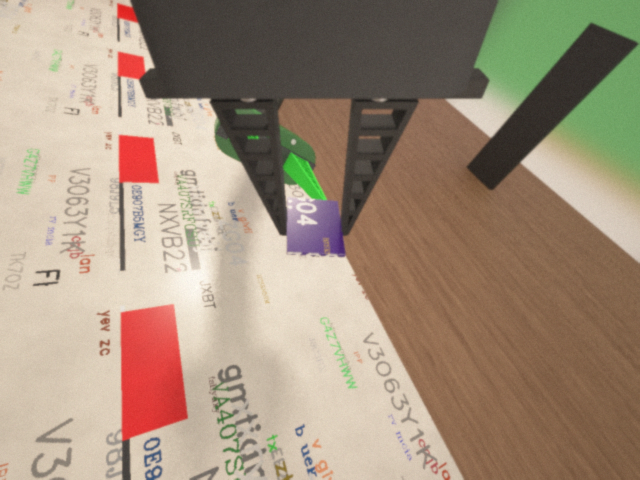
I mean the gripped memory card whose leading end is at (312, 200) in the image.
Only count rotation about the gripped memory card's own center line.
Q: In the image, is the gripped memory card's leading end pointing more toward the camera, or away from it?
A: away

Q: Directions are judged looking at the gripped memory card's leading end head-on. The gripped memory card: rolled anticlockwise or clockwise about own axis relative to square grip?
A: anticlockwise

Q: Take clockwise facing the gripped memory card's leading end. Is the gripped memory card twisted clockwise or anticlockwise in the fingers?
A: anticlockwise

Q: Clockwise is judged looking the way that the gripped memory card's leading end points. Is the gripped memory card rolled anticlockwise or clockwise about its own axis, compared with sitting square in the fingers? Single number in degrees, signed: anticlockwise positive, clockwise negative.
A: -9

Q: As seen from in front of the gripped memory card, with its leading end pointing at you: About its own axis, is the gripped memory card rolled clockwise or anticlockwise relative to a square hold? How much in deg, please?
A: anticlockwise, 9°
